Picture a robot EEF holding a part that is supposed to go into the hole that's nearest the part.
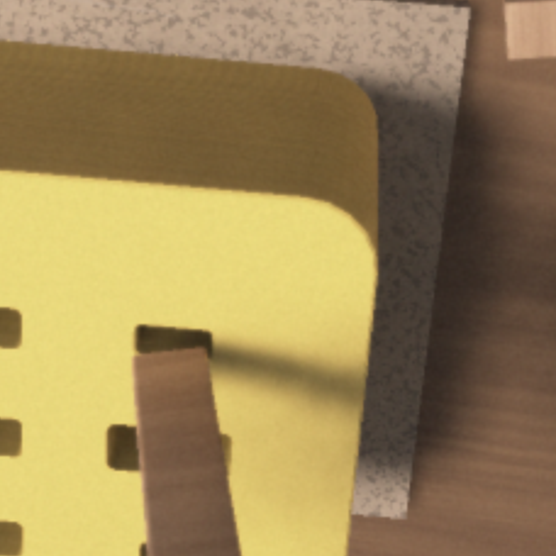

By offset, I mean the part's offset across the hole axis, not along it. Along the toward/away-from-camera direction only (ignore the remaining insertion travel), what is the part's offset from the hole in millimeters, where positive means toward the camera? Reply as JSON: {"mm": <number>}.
{"mm": -0.9}
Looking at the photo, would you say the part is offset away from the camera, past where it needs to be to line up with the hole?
Yes
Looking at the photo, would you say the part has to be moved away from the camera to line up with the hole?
No
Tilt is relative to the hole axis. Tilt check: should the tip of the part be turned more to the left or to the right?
right
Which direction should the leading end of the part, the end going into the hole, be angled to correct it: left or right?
right
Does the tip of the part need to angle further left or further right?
Further right
